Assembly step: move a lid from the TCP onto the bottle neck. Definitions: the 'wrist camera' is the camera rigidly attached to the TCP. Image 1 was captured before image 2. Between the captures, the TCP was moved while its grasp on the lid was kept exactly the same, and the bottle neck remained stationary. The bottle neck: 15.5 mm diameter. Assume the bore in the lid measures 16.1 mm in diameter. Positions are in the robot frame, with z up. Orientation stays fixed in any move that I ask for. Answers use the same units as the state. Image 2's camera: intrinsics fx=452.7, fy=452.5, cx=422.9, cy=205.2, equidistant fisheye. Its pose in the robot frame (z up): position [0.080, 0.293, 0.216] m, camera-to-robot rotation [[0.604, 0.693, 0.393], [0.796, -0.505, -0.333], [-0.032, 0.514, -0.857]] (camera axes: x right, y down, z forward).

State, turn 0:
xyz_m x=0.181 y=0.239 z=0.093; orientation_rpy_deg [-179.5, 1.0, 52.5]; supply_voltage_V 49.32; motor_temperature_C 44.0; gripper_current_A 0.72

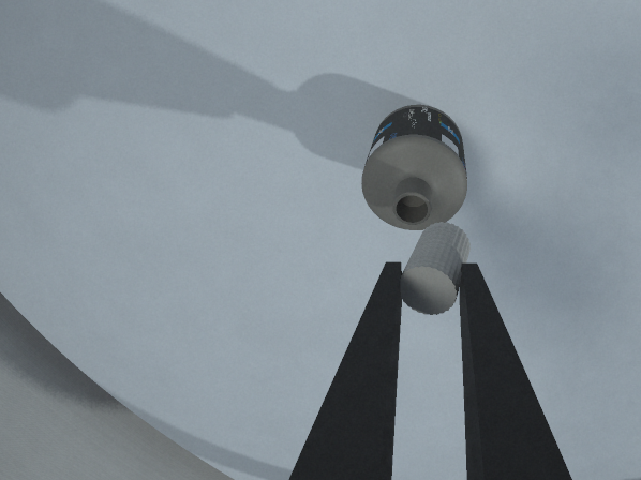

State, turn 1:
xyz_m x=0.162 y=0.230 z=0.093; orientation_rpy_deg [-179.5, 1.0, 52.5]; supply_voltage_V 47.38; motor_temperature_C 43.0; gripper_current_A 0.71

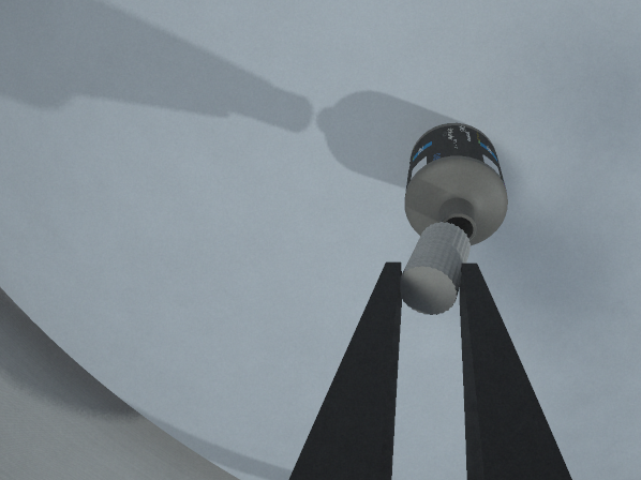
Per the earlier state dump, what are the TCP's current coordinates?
x=0.162 y=0.230 z=0.093
